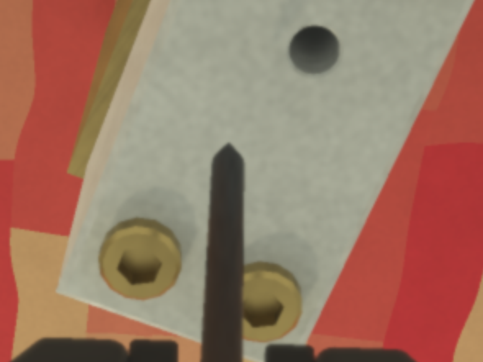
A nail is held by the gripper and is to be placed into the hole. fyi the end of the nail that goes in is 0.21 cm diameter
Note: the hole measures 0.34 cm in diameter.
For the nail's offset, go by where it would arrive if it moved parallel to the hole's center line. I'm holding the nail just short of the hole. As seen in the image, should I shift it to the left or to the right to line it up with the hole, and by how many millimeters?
To the right, 5.8 mm
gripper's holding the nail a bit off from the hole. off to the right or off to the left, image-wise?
to the left
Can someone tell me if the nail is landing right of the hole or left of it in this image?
It's landing left of it.
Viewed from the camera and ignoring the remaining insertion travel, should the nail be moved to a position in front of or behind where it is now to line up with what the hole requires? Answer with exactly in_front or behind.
in_front
